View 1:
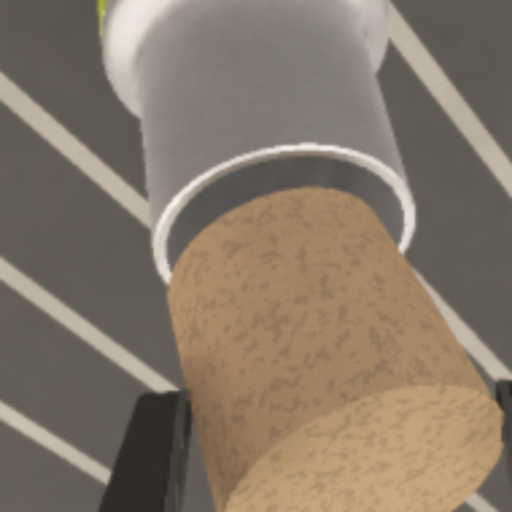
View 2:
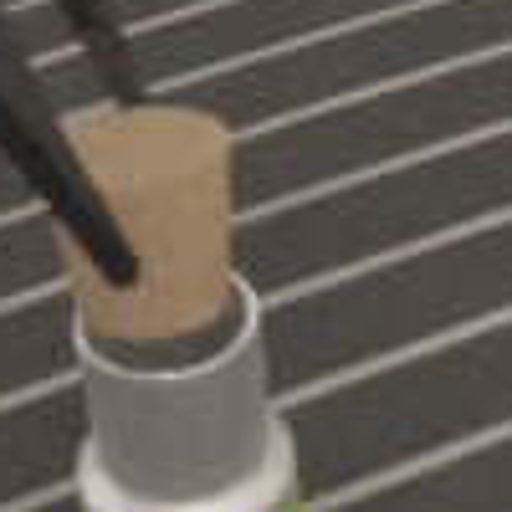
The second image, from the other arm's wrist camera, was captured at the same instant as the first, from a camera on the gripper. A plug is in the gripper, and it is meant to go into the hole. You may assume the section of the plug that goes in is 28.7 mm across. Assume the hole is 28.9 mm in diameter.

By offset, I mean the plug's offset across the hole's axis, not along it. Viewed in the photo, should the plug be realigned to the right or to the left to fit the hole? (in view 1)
Right
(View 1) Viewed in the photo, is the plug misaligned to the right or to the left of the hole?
Left
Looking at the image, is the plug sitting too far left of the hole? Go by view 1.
Yes
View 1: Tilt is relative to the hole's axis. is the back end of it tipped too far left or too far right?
right
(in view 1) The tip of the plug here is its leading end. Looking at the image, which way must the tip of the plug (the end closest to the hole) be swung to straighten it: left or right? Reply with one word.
right
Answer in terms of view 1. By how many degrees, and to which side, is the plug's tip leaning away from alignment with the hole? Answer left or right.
10.1 degrees, left
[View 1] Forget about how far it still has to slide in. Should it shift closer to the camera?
No
